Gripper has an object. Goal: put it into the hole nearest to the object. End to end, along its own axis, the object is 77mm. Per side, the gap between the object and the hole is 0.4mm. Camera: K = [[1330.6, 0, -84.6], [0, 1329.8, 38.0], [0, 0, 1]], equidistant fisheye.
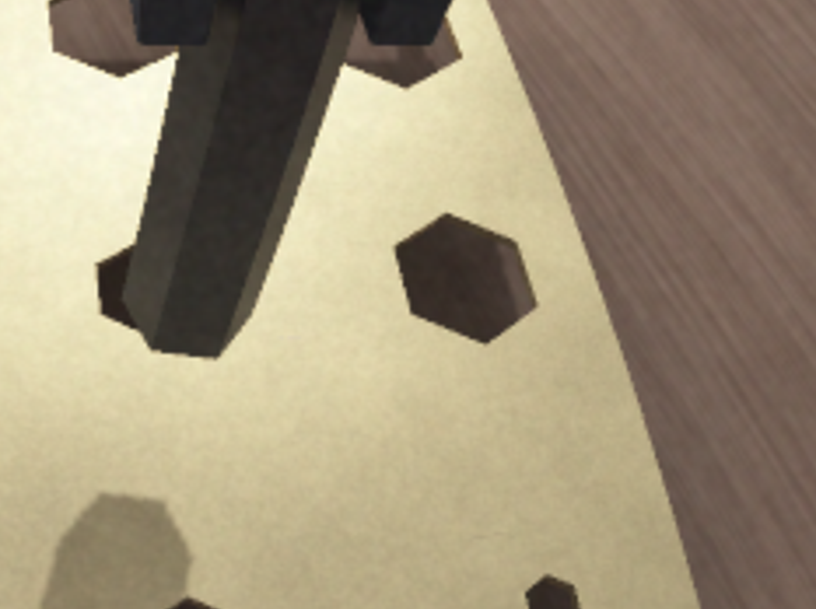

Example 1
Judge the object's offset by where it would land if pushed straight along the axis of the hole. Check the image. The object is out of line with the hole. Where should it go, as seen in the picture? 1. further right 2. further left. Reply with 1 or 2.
2

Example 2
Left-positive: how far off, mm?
-5 mm

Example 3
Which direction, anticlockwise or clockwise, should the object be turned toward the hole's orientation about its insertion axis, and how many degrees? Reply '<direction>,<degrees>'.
clockwise,20

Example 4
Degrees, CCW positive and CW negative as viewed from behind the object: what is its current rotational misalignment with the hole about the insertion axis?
20°

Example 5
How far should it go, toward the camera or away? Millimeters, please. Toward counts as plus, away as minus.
-14 mm

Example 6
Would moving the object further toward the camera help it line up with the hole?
No
